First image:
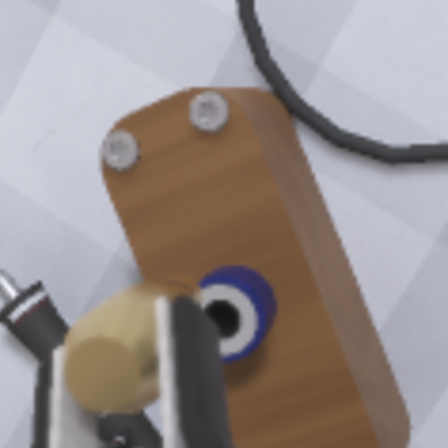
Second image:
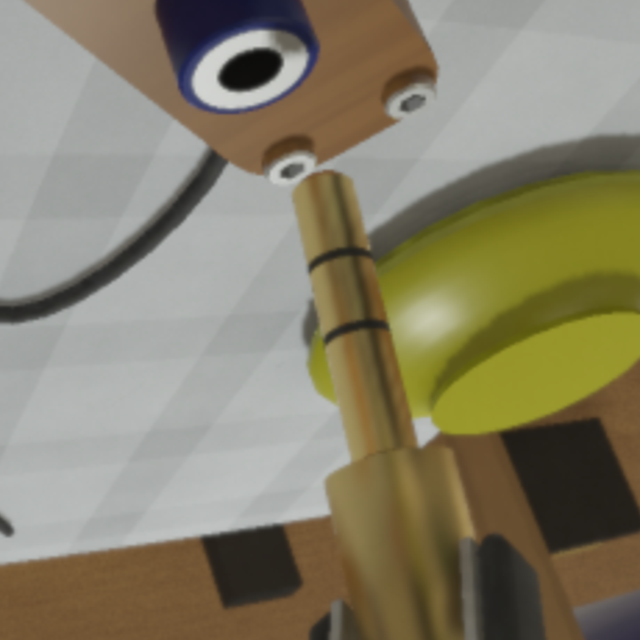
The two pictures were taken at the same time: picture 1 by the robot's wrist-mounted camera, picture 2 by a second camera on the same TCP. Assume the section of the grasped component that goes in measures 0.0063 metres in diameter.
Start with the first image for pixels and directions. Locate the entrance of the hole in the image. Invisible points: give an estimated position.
[221, 320]
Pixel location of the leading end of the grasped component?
[183, 295]
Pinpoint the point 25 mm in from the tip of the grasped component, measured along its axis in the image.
[153, 324]
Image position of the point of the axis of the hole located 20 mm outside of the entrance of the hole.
[189, 351]
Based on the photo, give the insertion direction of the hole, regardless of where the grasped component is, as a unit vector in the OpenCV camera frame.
[0.32, -0.01, 0.95]
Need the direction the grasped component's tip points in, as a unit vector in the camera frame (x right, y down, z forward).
[0.21, 0.05, 0.98]
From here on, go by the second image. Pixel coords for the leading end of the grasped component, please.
[320, 181]
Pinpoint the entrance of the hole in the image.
[250, 69]
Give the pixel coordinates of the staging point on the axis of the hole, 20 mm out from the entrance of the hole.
[312, 236]
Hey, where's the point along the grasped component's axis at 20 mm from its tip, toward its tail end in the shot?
[364, 367]
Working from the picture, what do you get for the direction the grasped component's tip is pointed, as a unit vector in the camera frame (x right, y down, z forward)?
[-0.23, -0.89, 0.39]
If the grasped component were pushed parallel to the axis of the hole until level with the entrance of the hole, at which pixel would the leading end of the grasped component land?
[288, 96]
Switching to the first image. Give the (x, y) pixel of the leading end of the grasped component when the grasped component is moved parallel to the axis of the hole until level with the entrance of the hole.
[201, 281]
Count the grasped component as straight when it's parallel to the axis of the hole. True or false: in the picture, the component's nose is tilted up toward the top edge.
False
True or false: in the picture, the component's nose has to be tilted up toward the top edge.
True
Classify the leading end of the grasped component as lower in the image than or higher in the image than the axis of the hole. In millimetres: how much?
6.2 mm higher
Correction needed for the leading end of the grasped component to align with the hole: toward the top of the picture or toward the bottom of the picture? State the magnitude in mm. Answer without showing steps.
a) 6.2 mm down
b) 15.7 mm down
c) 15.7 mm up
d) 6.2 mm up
a
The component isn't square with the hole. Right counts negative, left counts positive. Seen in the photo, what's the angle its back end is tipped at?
-7°
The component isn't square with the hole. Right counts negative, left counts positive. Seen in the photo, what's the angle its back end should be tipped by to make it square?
7°
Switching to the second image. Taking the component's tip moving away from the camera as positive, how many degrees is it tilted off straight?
-2°
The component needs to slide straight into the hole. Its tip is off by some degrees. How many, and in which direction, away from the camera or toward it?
2 degrees, toward the camera.
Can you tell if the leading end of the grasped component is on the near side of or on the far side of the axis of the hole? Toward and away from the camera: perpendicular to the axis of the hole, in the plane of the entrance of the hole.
Far side
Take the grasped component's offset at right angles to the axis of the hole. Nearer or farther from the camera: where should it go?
nearer
